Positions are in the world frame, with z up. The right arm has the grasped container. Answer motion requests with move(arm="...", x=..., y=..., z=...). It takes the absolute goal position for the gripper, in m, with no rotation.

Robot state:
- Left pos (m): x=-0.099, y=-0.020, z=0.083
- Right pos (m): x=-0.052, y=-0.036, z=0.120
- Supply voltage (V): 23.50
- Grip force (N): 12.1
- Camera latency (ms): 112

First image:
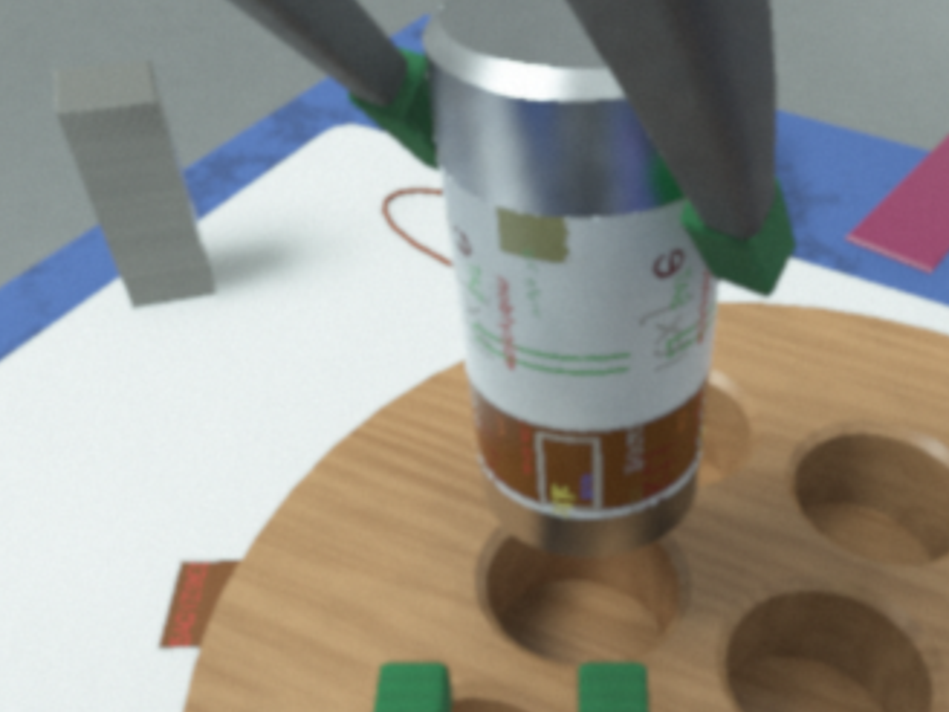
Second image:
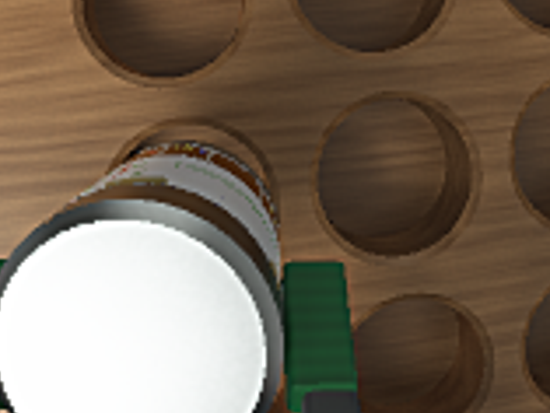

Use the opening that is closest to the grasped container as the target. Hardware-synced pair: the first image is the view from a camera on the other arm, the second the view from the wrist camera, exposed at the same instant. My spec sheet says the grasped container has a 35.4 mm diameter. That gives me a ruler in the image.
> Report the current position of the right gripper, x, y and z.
x=-0.052, y=-0.036, z=0.120
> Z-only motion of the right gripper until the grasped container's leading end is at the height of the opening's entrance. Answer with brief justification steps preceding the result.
Now at x=-0.052, y=-0.036, z=0.120
Move by x=0.000, y=0.000, z=-0.025
x: -0.052 + 0.000 = -0.052
y: -0.036 + 0.000 = -0.036
z: 0.120 - 0.025 = 0.095
Answer: move(arm="right", x=-0.052, y=-0.036, z=0.095)
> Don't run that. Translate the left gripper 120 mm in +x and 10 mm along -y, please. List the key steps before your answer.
Now at x=-0.099, y=-0.020, z=0.083
Move by x=0.120, y=-0.010, z=0.000
x: -0.099 + 0.120 = 0.021
y: -0.020 - 0.010 = -0.030
z: 0.083 + 0.000 = 0.083
Answer: move(arm="left", x=0.021, y=-0.030, z=0.083)
